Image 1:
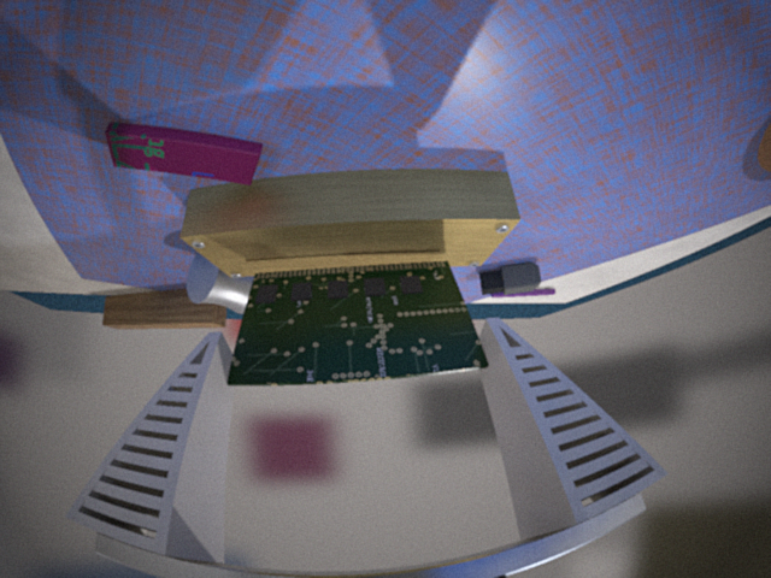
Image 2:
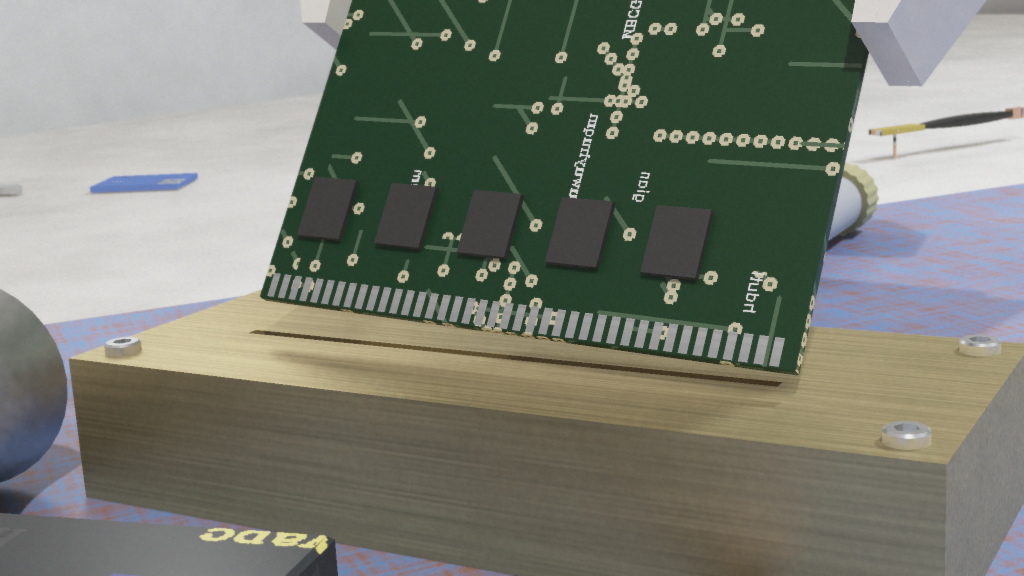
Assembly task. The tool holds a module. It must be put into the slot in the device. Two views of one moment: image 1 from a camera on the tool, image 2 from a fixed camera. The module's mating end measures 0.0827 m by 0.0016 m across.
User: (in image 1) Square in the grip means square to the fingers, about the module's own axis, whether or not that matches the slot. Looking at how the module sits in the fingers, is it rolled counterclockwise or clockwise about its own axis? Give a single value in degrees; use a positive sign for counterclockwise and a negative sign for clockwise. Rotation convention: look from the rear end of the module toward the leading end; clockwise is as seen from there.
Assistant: 1
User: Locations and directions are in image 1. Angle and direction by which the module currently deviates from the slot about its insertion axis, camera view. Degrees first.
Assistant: 2° clockwise
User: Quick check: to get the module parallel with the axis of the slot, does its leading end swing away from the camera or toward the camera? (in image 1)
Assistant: toward
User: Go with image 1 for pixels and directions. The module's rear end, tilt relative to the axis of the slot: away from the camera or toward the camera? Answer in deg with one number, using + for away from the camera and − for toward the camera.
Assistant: -32
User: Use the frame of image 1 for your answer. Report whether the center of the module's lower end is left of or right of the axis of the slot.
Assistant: right
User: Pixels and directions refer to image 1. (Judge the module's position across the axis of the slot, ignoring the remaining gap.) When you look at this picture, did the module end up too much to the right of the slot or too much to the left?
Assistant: right
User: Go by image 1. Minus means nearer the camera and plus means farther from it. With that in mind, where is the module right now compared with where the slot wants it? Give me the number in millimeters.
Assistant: +3.5 mm
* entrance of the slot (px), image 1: (340, 254)
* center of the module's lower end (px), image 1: (351, 267)
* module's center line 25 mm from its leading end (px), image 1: (353, 310)
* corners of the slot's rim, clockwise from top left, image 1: (248, 259), (436, 249), (435, 251), (249, 261)
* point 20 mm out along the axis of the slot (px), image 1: (340, 301)
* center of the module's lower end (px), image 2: (500, 332)
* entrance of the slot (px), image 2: (489, 355)
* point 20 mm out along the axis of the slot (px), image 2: (481, 212)
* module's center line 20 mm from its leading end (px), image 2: (538, 194)
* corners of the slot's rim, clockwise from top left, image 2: (256, 333), (264, 330), (770, 380), (765, 385)
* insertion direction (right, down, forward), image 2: [0.05, 0.97, 0.23]
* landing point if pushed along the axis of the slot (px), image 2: (502, 365)
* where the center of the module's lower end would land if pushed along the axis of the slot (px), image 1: (350, 257)
